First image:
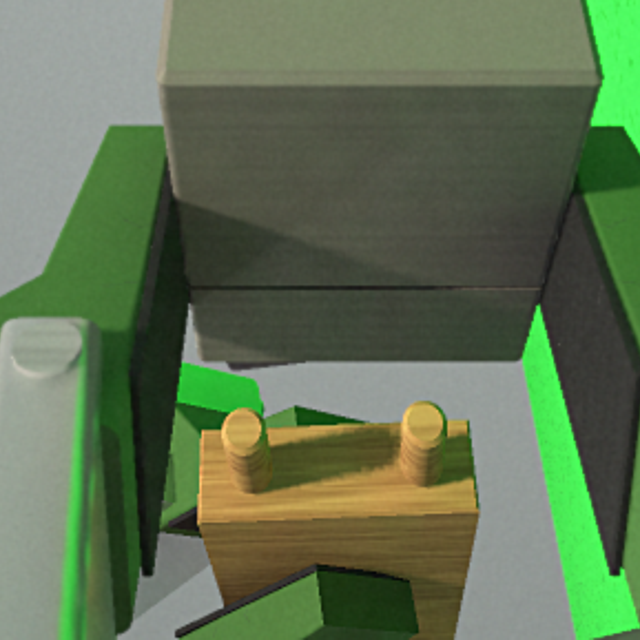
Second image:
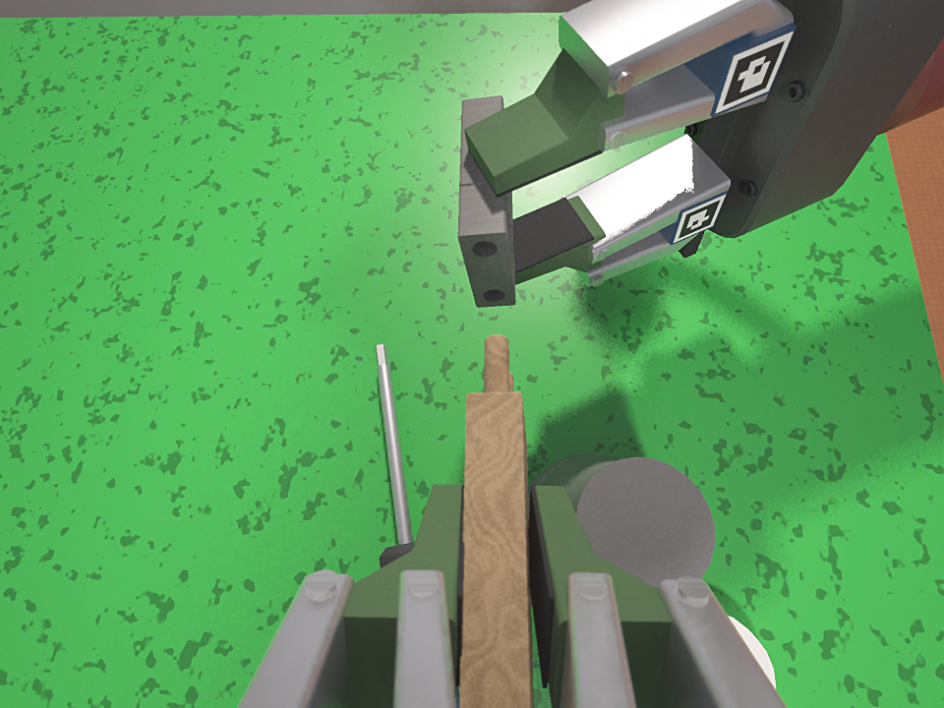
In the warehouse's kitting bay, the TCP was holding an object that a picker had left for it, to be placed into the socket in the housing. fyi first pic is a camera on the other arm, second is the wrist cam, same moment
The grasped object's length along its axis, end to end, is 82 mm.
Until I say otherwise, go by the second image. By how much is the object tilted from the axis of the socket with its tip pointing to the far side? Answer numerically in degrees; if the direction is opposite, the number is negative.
-2.2
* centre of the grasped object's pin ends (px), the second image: (500, 358)
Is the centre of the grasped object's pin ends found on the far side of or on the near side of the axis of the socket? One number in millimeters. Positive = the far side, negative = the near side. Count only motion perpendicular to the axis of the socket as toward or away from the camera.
-2
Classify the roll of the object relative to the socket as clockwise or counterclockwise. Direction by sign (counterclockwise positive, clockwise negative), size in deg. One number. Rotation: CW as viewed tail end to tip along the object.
-1.4
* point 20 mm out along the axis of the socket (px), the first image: (353, 382)
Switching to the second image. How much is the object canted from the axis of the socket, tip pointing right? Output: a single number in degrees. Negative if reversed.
0.5
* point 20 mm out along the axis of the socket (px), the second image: (490, 340)
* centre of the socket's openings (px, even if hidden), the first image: (358, 305)
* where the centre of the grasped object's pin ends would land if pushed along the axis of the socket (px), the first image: (338, 329)
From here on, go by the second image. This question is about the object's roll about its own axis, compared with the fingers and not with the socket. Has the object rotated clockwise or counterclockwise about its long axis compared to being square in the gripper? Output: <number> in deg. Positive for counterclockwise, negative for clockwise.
7.1
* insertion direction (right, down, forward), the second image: [0.01, -0.89, 0.46]
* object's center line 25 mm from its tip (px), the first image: (338, 495)
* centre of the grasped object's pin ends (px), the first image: (334, 425)
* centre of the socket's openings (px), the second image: (489, 274)
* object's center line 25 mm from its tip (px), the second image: (500, 463)
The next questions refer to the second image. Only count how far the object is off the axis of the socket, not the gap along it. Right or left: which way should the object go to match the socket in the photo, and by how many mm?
Left, 2 mm
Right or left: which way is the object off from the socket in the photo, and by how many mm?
Right, 2 mm
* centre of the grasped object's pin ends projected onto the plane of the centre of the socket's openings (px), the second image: (498, 268)
